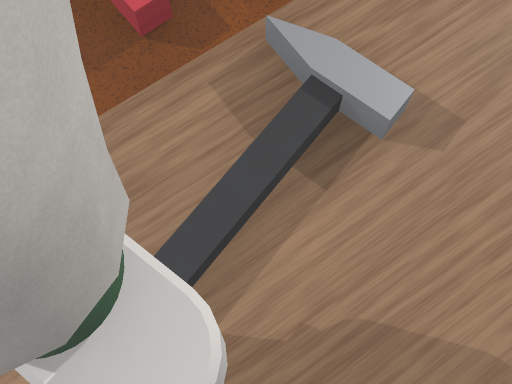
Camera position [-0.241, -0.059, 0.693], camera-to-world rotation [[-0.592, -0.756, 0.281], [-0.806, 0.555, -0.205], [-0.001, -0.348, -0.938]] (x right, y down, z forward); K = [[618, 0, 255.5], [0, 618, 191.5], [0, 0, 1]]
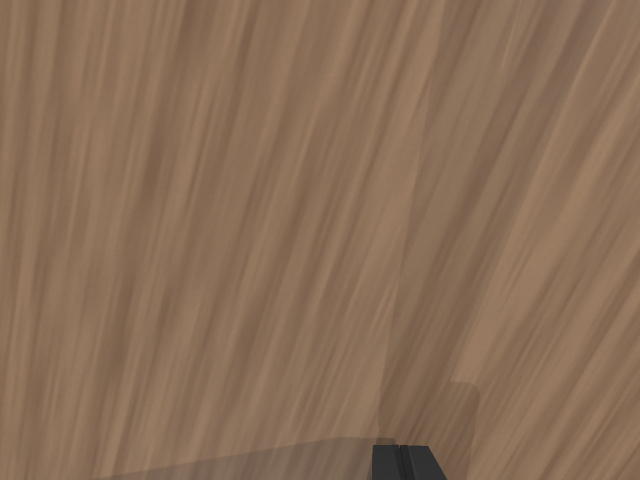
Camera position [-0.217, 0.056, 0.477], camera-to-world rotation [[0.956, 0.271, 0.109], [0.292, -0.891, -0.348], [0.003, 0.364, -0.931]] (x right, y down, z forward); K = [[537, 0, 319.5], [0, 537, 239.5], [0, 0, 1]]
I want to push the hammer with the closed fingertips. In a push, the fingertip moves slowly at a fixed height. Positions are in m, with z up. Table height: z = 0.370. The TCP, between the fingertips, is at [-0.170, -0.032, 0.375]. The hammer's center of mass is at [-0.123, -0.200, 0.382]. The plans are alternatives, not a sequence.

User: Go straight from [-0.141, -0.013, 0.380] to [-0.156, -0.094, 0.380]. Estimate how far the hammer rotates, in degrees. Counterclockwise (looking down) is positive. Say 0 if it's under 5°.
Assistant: 12

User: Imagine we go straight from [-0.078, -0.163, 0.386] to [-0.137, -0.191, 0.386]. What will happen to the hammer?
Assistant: It slides, and turns counterclockwise by about 25° (seen from above).

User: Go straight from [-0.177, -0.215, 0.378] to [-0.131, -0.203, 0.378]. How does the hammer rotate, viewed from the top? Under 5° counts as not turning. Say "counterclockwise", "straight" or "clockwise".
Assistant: straight
